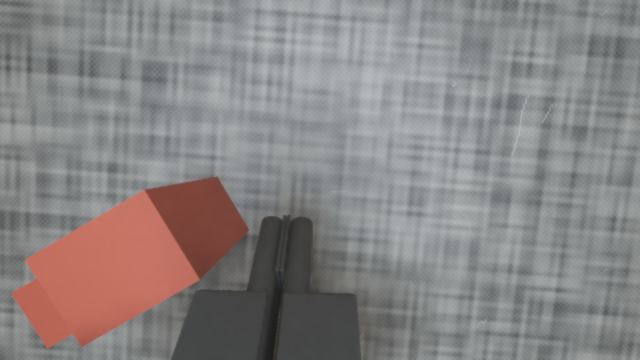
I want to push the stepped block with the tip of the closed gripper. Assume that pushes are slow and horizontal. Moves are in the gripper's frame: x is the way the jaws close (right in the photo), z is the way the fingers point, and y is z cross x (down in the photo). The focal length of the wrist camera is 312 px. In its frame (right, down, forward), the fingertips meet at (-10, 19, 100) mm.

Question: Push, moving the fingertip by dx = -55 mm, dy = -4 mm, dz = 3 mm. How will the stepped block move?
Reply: It slides, and turns counterclockwise by about 10° (seen from above).

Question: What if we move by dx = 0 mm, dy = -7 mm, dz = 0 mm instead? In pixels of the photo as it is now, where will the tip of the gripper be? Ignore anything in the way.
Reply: (287, 222)

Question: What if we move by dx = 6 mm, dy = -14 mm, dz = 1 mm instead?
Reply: (308, 206)

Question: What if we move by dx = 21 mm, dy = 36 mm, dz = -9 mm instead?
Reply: (347, 320)
